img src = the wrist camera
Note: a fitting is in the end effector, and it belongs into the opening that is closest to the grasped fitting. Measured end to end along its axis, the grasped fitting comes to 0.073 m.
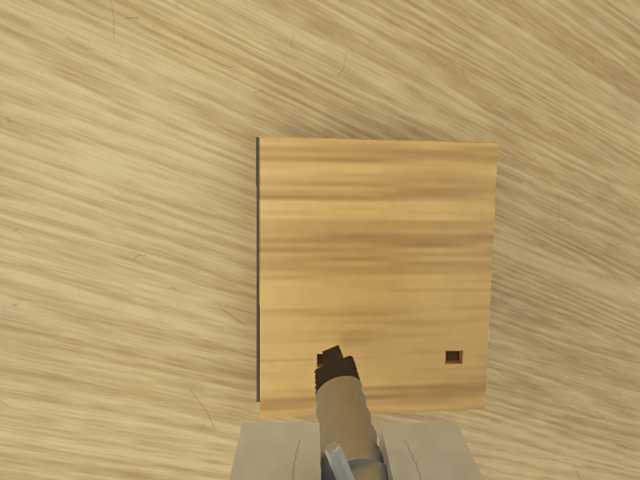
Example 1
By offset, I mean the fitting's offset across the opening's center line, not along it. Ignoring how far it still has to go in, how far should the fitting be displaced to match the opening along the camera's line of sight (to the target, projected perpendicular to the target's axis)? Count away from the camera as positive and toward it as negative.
+6.3 mm
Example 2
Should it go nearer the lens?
No
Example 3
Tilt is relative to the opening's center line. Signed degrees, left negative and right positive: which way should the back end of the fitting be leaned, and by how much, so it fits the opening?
+4°
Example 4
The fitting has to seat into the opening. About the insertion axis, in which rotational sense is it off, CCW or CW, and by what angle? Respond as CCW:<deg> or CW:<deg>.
CCW:23
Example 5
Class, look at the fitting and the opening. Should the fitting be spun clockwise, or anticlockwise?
clockwise
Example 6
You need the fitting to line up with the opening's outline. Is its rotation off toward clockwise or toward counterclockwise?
It's off toward counterclockwise.
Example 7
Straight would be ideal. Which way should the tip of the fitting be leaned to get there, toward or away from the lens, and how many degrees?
Toward the lens, 3°
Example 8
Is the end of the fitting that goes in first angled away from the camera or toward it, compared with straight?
away
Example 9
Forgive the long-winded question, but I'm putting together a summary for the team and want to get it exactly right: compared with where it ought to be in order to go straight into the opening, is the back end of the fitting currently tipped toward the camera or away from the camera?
Toward
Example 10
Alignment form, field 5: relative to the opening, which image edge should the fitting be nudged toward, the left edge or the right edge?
Left edge
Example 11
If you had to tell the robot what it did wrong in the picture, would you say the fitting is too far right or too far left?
I'd say it's too far right.
